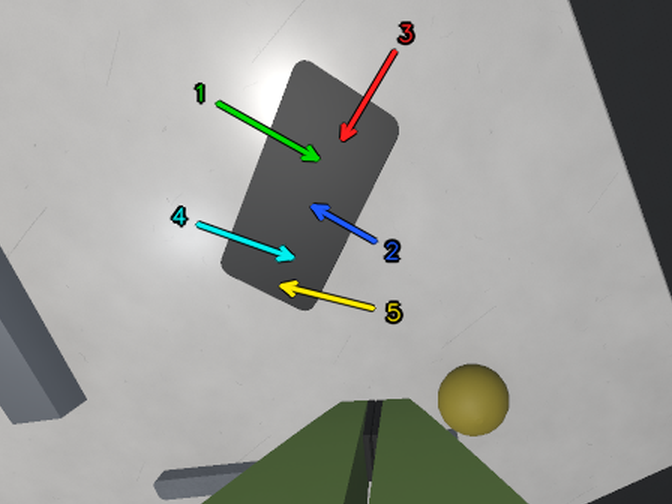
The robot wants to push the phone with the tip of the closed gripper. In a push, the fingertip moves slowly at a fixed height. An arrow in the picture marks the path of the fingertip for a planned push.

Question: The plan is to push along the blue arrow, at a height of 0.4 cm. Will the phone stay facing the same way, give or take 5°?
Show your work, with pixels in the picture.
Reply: The push goes from (374, 241) to (313, 206).
In the picture, it goes mostly left.
The center of mass is at (306, 200).
The push's line passes through the center of mass.
Pushing left, through the center of mass, slides it with almost no turn.
Answer: Yes
